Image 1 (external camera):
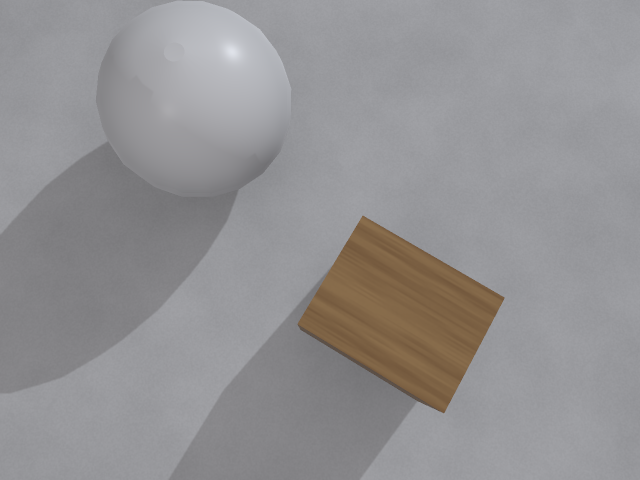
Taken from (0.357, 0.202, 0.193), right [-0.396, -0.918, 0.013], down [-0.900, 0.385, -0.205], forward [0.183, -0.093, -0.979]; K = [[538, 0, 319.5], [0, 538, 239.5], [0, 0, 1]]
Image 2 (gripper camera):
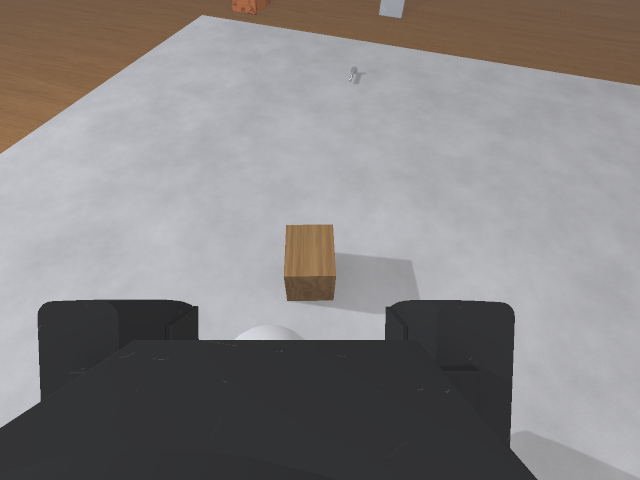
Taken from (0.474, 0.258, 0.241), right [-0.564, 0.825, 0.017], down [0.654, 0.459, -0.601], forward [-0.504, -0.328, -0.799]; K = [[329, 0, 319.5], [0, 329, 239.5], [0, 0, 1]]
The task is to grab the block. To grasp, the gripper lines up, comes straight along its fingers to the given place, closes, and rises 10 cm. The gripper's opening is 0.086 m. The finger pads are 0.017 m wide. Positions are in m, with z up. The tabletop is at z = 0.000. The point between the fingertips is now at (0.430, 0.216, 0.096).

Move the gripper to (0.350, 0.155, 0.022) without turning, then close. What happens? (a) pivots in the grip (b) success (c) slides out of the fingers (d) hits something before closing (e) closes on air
b

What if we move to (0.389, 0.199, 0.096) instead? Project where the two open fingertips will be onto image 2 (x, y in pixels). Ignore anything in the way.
(233, 247) and (392, 247)

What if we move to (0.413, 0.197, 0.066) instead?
(212, 303) and (361, 303)

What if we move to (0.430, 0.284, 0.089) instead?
(322, 421) and (530, 420)

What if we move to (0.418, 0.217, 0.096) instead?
(218, 305) and (398, 305)
